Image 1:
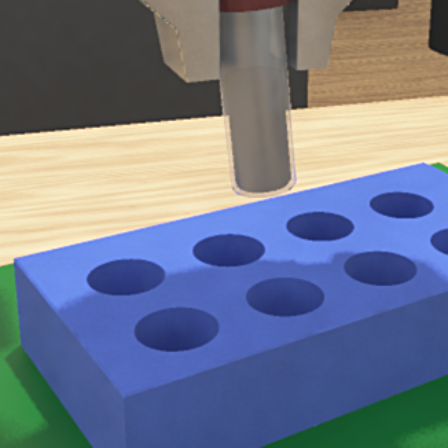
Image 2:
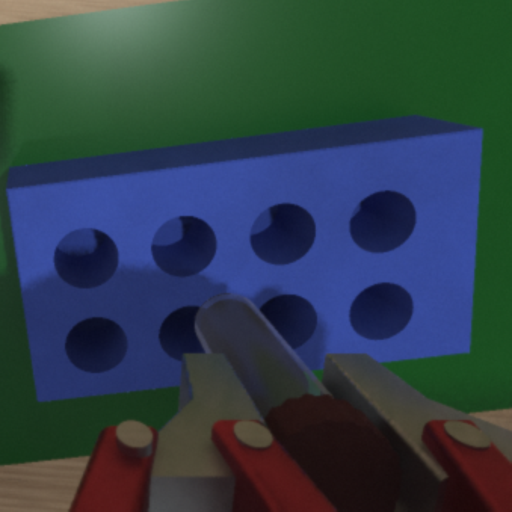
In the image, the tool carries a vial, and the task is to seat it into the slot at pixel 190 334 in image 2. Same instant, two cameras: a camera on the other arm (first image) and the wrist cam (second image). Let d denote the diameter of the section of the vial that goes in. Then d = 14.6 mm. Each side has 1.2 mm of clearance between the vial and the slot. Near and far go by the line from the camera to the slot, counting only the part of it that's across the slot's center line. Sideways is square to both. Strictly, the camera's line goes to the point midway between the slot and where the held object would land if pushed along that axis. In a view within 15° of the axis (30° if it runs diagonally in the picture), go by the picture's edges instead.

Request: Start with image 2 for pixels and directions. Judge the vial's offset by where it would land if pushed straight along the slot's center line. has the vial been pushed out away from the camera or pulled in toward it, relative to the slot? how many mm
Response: pulled in toward the camera, 12.3 mm

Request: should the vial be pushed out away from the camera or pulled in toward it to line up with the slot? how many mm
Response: pushed out away from the camera, 12.3 mm

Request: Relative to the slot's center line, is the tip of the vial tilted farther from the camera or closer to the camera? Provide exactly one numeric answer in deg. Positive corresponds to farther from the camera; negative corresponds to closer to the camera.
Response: 6.3

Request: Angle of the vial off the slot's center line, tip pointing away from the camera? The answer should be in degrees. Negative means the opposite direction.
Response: 6.3

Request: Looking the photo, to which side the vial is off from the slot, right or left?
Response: Right

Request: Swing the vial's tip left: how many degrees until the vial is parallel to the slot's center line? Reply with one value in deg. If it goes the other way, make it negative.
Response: 0.7

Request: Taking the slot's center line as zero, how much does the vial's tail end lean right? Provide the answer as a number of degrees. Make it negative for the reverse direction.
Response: -0.7
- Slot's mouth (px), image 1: [285, 296]
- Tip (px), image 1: [264, 187]
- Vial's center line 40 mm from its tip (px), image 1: [247, 9]
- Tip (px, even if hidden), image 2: [226, 322]
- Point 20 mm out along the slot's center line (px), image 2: [216, 383]
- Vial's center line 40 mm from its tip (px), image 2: [309, 445]
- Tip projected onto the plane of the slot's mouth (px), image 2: [198, 282]
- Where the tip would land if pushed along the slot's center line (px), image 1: [263, 264]
